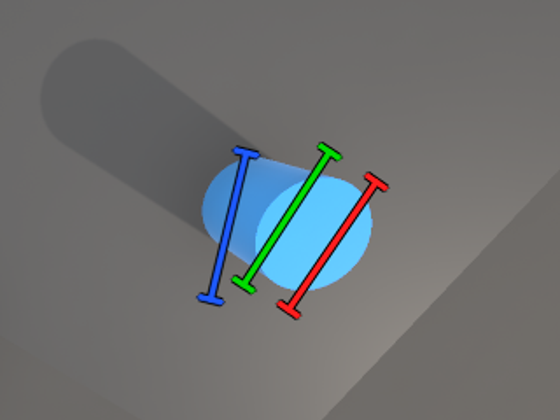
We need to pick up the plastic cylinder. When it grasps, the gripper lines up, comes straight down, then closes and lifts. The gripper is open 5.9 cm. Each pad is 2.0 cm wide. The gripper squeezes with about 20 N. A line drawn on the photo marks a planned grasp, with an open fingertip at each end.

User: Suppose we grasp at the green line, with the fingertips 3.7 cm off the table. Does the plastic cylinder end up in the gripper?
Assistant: Yes.
